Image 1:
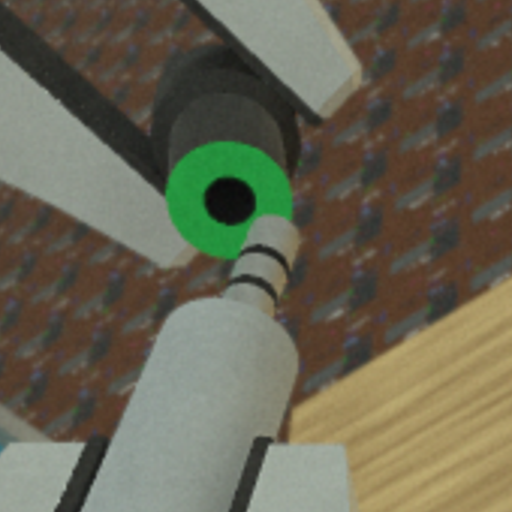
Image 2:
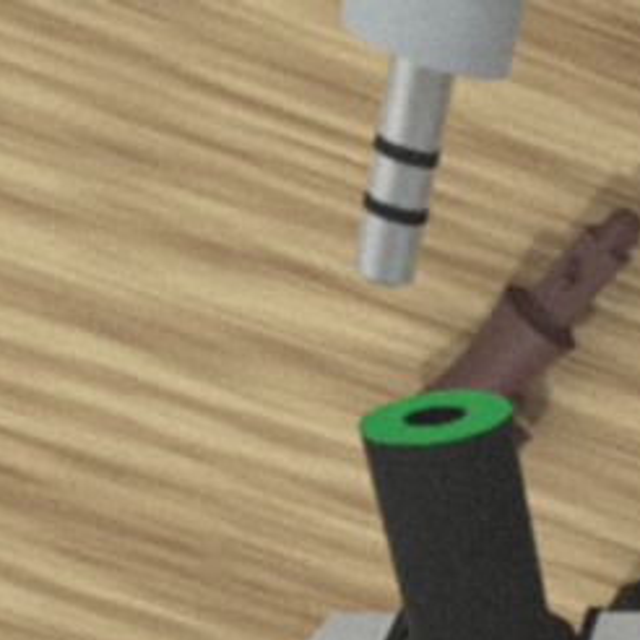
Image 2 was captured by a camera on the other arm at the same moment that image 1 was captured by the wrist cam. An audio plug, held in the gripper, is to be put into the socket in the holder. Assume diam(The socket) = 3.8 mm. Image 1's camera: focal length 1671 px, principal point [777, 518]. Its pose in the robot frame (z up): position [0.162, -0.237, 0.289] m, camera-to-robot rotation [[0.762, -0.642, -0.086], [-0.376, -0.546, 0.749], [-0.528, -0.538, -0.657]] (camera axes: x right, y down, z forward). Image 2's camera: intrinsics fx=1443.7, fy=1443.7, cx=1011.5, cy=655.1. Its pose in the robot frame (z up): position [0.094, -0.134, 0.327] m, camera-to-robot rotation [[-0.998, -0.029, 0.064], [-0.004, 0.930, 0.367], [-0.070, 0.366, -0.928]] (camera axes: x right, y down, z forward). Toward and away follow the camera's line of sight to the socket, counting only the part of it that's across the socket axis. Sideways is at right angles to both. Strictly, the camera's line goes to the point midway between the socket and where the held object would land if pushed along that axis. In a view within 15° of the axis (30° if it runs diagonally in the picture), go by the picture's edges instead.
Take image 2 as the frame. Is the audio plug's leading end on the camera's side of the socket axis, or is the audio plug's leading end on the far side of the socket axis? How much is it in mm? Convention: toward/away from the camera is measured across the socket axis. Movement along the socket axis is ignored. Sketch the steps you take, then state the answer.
Image 2: tip at [382, 279], socket at [435, 416]
Image 1: tip at [276, 231], socket at [229, 200]
Let g be the gap along the axis, d the offset away from image 2's camera, and s the offset to the right in image 2
s ≈ -1.2 mm
In image 2 it looks 8.4 mm out along the axis: 0.94 g + 0.33 d = 8.4
In image 1 it looks 3.1 mm across the axis (right is positive): 0.94 d - 0.34 s = 3.1
Solving: g = 7.9 mm, d = 2.9 mm
Answer: 2.9 mm to the far side

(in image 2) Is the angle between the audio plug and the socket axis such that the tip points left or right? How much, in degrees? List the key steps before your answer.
Tip at [382, 279]
10 mm back along its center line: [413, 116]
If it were straight, that would be at [342, 103]
The difference has a component of 67.3 px right
At about 18.87 px/mm, that's 67.3 / 18.87 = 3.6 mm
Its rear end leans asin(3.6 / 10) = 21° that way, so its tip points left
Answer: 21° left

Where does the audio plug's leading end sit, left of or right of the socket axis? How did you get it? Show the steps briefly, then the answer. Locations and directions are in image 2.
Tip at [382, 279], socket at [435, 416]
Gap along the axis ≈ 7.9 mm
Pushed straight in, it lands at [411, 404]
Its miss has a component of 21.0 px left
Scale that way ≈ 17.15 px/mm
Offset = 21.0 / 17.15 = 1.2 mm
Answer: left

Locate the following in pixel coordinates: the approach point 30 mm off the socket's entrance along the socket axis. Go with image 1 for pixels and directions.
[237, 350]

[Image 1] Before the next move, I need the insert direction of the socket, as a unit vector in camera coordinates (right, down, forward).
[-0.29, -0.46, 0.84]

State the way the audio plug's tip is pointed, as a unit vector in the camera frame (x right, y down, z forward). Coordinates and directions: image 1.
[0.00, -0.69, 0.72]

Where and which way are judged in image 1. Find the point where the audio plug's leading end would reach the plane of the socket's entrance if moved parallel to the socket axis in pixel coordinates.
[272, 198]

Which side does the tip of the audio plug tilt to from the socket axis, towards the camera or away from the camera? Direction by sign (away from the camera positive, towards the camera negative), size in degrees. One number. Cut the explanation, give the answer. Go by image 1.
-17

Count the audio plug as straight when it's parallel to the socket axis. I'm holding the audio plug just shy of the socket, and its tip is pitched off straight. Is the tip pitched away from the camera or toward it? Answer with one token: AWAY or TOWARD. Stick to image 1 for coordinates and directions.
TOWARD
